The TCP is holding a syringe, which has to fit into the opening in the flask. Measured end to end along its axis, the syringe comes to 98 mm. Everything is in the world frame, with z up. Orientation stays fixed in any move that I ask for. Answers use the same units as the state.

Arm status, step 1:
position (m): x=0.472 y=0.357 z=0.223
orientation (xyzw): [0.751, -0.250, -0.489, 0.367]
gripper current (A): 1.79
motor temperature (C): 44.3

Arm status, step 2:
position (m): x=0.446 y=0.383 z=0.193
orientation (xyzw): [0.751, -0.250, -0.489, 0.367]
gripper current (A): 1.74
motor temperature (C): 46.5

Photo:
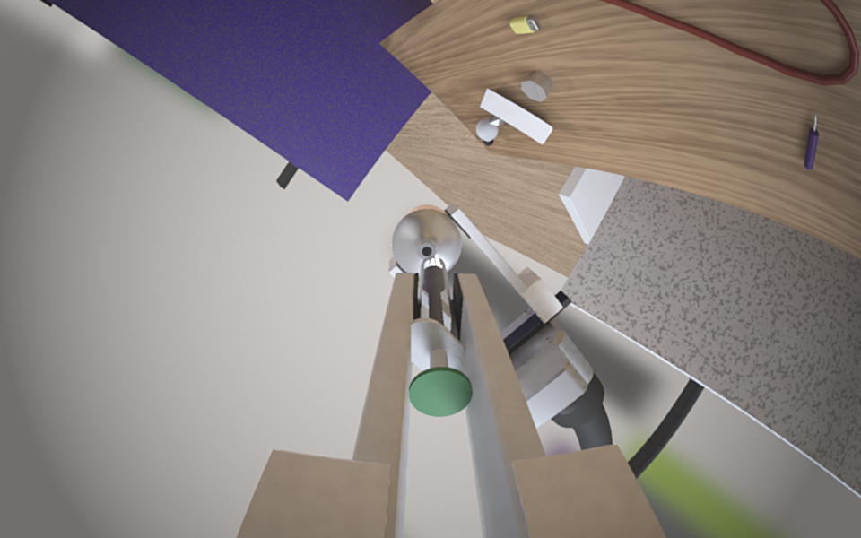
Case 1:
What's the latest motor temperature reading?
46.5 C

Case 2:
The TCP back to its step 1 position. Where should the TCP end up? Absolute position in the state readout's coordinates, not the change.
x=0.472 y=0.357 z=0.223
